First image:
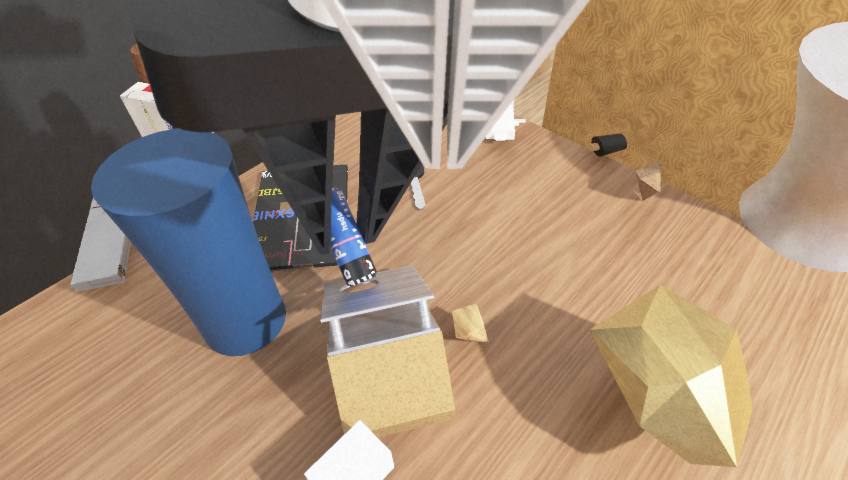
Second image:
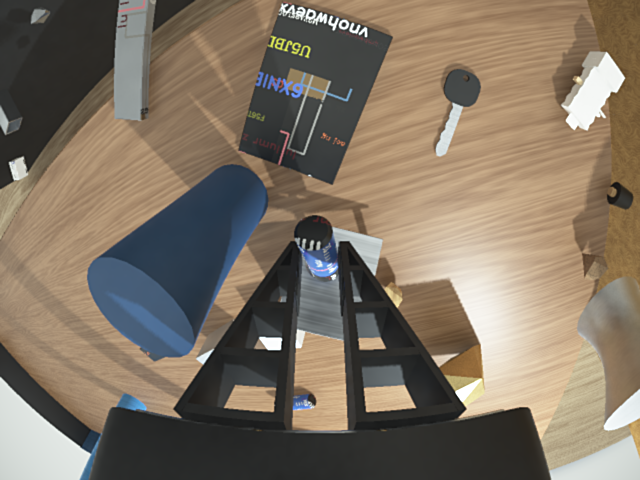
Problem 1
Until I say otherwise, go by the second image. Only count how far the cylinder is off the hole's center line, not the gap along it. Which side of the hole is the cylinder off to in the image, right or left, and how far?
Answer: Right, 2.0 mm
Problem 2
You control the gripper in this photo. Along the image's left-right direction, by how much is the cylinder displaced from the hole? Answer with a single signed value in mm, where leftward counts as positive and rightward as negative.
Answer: -2.0 mm
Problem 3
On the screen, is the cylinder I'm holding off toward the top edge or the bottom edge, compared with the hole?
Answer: bottom
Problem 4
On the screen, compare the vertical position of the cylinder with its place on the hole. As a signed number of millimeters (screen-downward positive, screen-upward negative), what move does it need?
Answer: -3.9 mm
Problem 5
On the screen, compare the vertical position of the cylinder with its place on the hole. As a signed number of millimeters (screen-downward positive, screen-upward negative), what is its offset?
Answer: +3.9 mm
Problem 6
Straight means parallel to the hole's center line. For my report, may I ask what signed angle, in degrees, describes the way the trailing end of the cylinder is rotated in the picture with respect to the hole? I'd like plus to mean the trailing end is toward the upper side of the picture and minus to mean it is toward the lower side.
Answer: +19°
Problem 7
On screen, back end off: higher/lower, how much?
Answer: Higher, 19°
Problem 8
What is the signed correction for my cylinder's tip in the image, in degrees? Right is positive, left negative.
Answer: -8°
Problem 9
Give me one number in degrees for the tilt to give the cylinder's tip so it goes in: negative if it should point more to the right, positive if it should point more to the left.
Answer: +8°
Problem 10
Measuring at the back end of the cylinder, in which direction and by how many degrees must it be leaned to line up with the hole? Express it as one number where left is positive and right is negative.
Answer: -8°
